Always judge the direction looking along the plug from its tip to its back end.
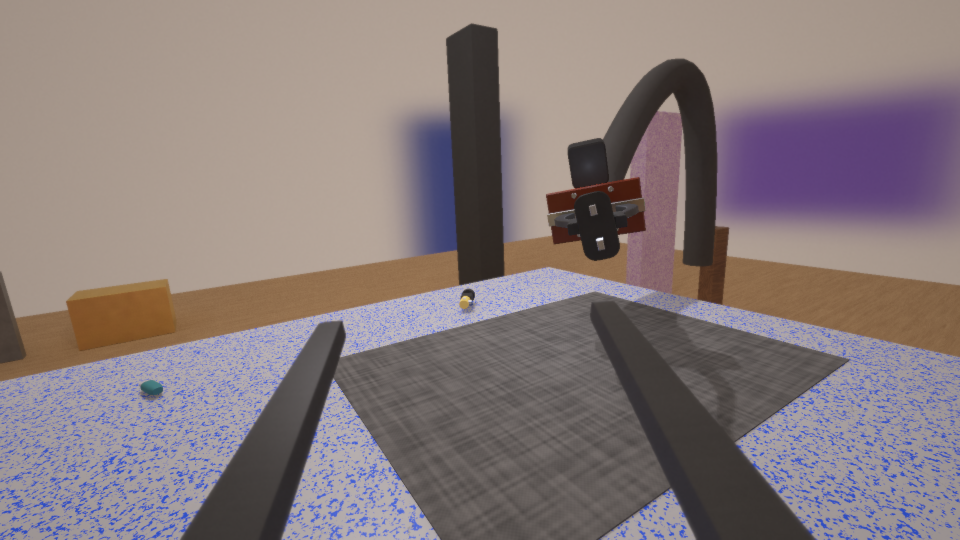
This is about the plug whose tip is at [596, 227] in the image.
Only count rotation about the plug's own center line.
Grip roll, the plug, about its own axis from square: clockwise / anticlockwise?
Anticlockwise

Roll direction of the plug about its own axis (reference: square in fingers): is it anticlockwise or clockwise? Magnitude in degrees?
Anticlockwise, 4 degrees
